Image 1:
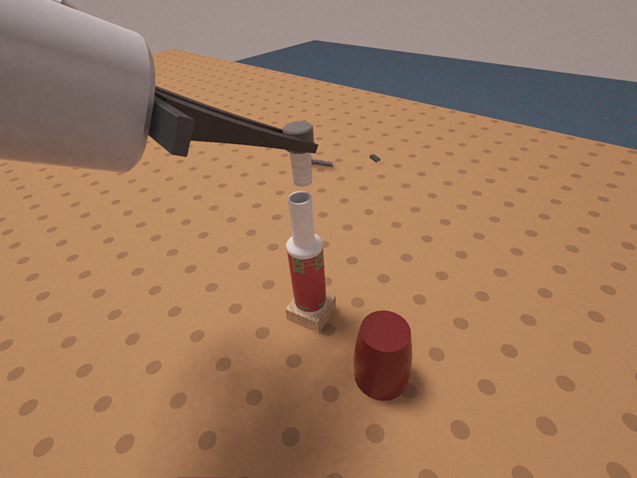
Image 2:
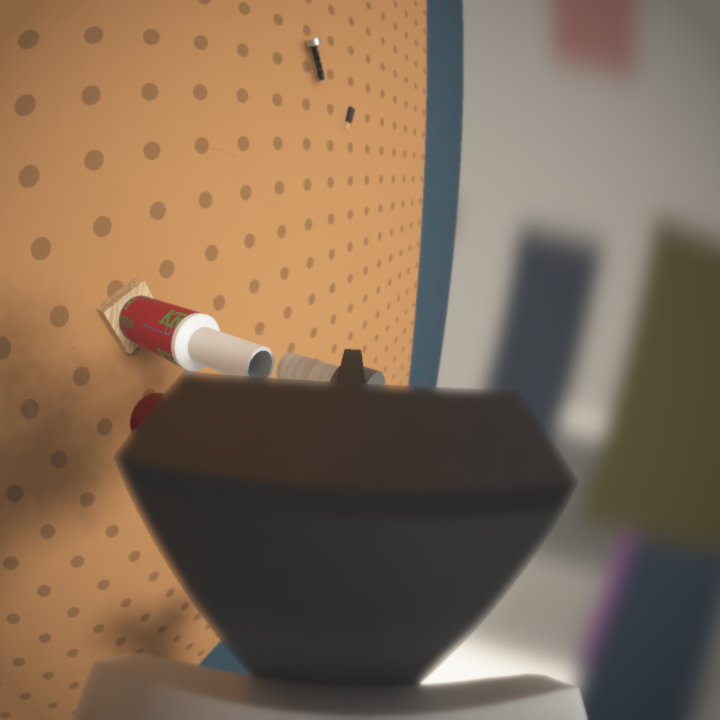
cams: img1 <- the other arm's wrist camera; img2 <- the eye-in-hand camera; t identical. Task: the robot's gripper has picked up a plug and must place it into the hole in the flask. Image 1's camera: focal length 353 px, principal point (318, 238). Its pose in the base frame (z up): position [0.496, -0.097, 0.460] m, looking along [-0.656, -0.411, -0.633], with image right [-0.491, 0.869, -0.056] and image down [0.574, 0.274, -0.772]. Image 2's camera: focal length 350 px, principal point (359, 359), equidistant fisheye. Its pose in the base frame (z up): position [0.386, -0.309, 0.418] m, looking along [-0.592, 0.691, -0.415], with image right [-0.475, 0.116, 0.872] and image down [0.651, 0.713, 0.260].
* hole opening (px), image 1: (299, 197)
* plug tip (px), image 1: (303, 181)
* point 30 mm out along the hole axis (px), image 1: (295, 157)
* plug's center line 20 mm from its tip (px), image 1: (300, 154)
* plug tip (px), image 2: (286, 367)
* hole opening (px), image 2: (260, 367)
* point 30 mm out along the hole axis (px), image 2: (321, 389)
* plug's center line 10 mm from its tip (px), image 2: (306, 374)
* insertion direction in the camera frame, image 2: [-0.87, -0.26, 0.41]
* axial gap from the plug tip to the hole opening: 10.1 mm
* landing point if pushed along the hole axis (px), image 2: (268, 361)
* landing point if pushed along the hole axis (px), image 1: (304, 194)

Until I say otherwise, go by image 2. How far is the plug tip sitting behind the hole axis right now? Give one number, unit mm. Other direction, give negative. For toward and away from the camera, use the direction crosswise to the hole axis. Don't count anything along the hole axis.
+3.4

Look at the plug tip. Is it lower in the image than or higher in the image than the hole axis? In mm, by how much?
3.4 mm higher

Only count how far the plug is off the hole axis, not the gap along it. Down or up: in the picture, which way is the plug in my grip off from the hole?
up

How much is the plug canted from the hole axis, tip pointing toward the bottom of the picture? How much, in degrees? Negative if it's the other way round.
0

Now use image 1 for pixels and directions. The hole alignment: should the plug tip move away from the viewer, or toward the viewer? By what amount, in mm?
3.4 mm toward
